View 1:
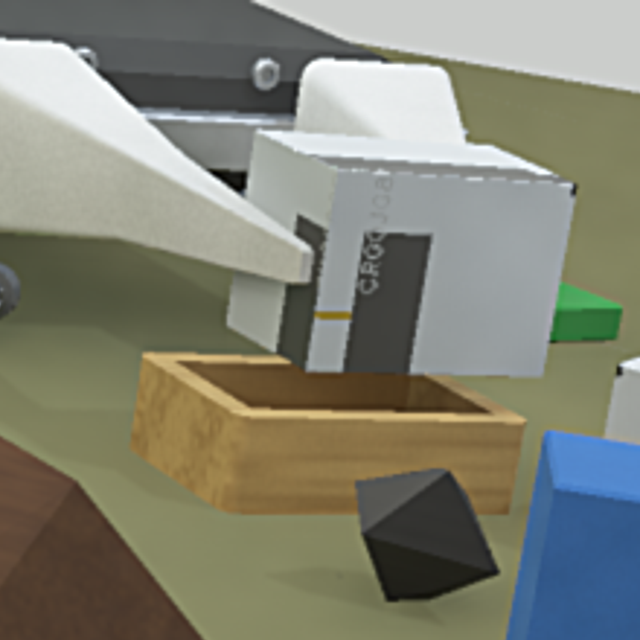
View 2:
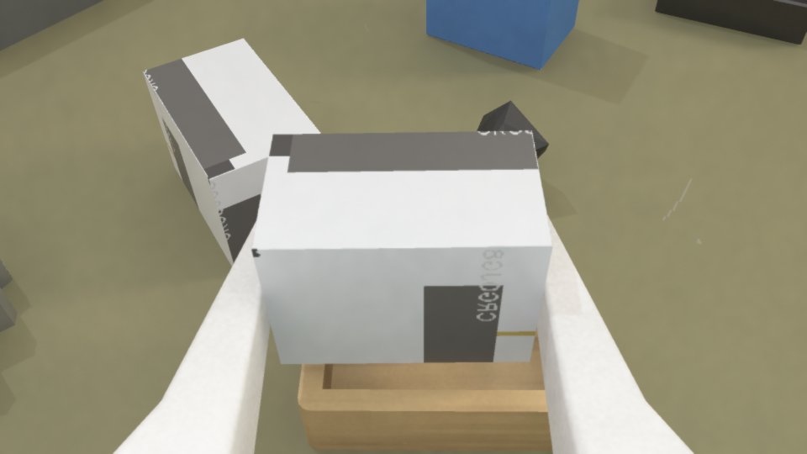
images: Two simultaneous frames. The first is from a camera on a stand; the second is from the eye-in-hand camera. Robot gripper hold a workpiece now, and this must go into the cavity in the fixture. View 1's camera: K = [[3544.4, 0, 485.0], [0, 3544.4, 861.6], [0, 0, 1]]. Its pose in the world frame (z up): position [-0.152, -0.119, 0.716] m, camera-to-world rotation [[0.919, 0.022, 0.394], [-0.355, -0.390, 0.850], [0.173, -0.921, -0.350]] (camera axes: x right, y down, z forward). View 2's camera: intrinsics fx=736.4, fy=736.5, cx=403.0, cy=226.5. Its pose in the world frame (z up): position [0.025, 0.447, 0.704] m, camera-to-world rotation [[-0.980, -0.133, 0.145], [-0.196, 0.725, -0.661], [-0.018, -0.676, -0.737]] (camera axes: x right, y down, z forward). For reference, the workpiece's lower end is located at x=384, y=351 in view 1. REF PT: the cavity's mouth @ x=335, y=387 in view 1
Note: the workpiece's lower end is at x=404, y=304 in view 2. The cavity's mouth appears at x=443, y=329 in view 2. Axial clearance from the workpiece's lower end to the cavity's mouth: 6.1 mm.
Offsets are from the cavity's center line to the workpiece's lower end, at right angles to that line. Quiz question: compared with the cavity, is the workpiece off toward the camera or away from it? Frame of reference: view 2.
Away from it

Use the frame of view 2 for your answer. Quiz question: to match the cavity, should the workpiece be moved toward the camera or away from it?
Toward it

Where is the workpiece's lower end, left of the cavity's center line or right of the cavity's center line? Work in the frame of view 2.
Left

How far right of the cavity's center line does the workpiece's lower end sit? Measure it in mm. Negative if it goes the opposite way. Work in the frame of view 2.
-6.9

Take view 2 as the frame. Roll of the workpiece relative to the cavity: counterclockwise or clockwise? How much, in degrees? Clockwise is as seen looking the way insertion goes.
Counterclockwise, 1°
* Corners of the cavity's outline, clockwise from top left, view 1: x=173, y=360, x=412, y=368, x=495, y=414, x=251, y=408
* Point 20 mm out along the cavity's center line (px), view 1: x=356, y=257
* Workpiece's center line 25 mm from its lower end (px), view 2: x=402, y=206
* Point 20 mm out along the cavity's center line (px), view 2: x=445, y=258
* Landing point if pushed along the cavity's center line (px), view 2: x=405, y=324
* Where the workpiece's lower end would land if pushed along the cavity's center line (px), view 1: x=378, y=390
